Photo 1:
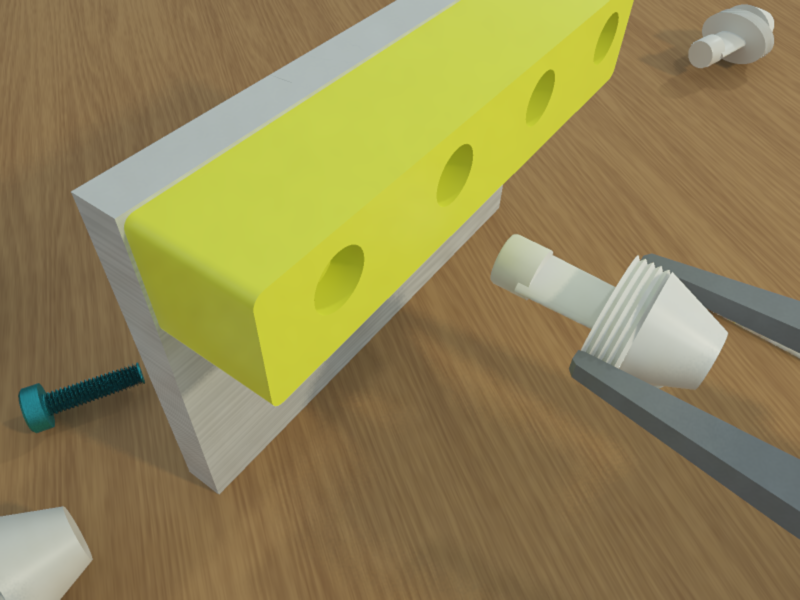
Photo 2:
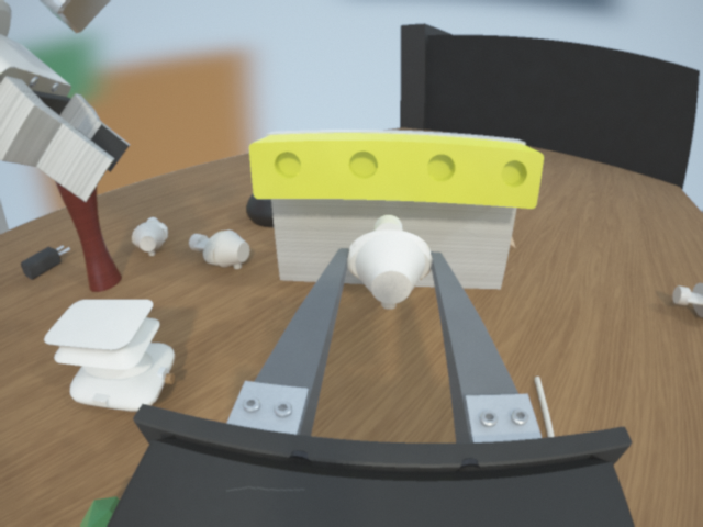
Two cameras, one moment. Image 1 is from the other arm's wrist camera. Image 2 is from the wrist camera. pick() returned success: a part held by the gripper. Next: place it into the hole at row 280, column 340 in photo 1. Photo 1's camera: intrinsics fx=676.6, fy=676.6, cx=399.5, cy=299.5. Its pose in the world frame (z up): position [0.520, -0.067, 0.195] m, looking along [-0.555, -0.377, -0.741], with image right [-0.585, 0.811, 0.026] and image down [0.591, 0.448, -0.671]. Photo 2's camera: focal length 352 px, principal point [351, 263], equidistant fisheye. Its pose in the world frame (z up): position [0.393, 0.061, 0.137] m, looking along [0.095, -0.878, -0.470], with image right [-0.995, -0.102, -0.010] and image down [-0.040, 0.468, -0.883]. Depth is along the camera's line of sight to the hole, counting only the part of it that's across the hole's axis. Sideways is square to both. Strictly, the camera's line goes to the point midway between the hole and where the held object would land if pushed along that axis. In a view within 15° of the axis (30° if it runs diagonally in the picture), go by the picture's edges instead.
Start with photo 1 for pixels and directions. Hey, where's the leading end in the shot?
[503, 257]
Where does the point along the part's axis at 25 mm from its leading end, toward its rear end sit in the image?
[586, 298]
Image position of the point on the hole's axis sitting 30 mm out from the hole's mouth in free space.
[466, 351]
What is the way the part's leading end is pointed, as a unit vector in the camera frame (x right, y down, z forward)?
[-0.83, -0.46, 0.33]
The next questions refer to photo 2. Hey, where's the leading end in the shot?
[388, 227]
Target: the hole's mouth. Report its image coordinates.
[287, 165]
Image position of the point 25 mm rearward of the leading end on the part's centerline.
[389, 248]
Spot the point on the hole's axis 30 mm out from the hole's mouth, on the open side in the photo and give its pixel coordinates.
[271, 178]
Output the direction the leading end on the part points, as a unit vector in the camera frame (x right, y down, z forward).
[0.07, -0.51, 0.86]
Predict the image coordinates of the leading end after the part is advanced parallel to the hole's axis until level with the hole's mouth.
[388, 220]
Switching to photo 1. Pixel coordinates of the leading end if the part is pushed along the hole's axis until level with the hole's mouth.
[473, 243]
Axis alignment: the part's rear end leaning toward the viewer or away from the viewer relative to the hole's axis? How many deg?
3° away
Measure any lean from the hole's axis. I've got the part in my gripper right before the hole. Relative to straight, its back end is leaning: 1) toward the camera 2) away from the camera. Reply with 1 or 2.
2
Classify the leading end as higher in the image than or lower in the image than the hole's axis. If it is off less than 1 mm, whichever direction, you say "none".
Higher
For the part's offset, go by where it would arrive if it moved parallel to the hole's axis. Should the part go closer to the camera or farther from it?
Closer
